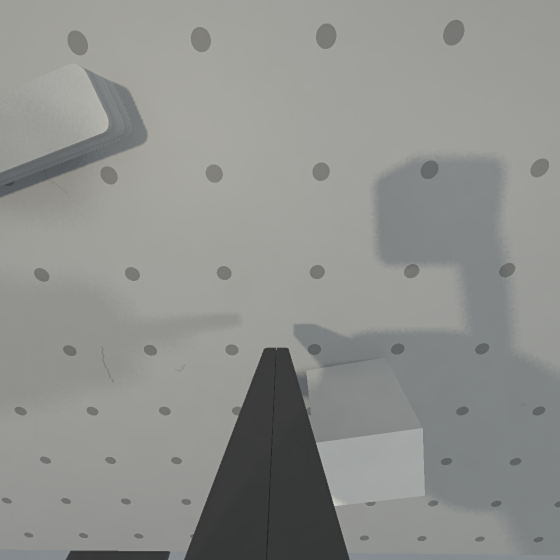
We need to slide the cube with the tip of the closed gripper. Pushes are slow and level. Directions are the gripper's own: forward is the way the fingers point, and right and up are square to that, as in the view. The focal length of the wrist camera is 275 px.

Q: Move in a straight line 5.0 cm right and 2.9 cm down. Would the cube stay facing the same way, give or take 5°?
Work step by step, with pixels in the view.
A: The push goes from (276, 353) to (402, 411).
In the view, it goes mostly right.
The center of mass is at (359, 426). Projected to the push's height, it's at (364, 444).
The push's line passes above the center of mass.
Pushing right, above the center of mass, turns it clockwise.
Answer: No.

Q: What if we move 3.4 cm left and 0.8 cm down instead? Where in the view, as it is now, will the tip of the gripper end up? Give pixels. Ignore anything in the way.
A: (187, 370)

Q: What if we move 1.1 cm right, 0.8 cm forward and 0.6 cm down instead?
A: (304, 353)
